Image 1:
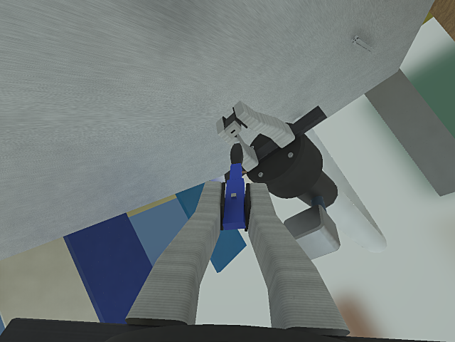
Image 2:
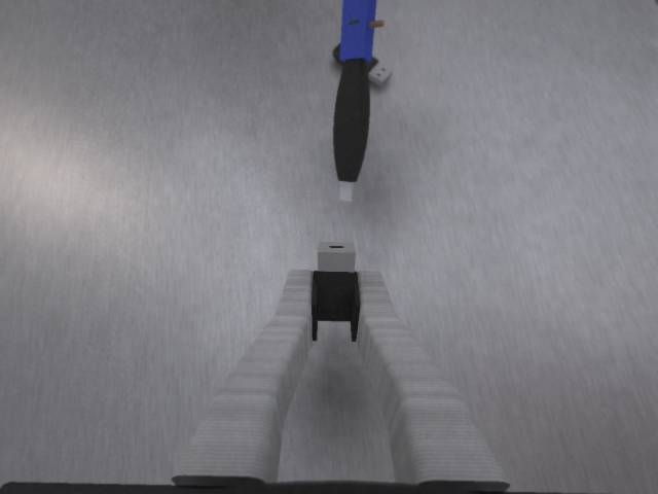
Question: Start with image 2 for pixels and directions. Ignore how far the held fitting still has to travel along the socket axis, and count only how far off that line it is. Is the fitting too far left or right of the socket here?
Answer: right
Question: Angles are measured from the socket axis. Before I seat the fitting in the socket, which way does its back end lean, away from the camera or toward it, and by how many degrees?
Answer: Away from the camera, by 4 degrees.
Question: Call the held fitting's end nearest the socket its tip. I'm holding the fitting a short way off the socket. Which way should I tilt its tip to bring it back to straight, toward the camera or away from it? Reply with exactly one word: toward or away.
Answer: away
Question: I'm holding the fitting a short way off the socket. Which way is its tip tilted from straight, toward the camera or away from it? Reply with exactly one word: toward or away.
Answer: toward
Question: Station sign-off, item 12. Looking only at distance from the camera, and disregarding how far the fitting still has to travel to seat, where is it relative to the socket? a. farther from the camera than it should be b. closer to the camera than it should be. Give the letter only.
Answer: b
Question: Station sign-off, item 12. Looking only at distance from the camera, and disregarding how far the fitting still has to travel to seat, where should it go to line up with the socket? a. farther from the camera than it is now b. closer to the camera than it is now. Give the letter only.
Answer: a
